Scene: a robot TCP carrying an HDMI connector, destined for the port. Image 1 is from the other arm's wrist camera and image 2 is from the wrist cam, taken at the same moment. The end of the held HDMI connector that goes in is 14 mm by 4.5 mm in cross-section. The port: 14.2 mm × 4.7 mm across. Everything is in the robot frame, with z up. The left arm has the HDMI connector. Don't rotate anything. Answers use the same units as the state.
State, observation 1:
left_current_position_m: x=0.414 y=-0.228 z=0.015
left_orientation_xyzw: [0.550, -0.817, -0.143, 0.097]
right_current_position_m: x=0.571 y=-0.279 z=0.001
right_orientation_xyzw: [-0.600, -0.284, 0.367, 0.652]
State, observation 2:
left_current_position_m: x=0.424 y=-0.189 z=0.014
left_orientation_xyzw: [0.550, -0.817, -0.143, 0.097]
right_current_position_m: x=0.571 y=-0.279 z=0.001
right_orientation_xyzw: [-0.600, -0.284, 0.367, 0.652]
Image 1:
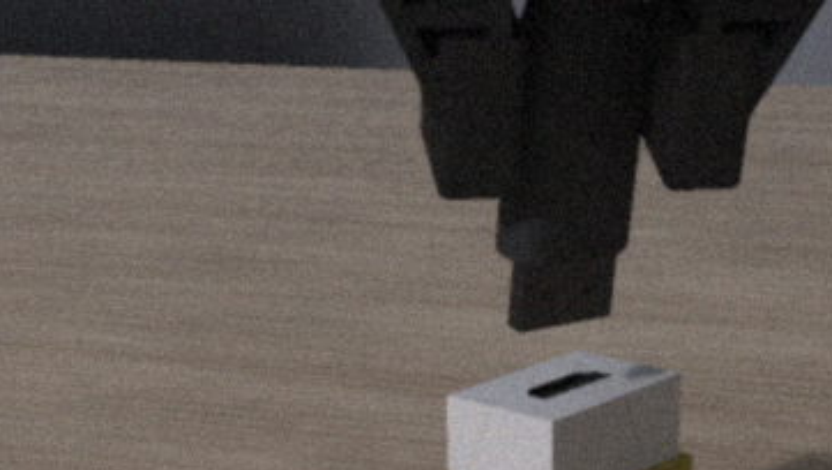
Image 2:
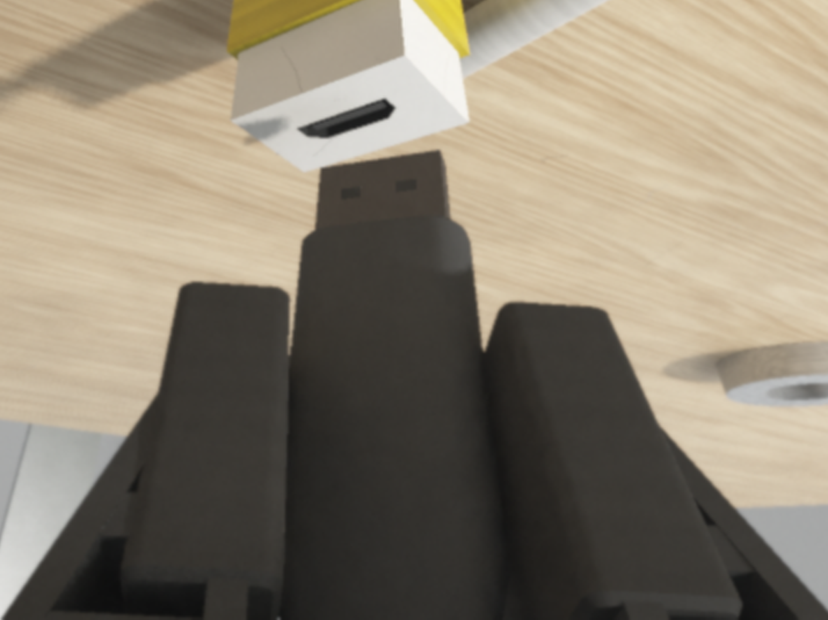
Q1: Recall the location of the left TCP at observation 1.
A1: x=0.414 y=-0.228 z=0.015
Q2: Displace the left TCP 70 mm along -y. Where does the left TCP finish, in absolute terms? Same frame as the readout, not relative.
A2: x=0.424 y=-0.259 z=0.014
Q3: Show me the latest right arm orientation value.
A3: [-0.600, -0.284, 0.367, 0.652]
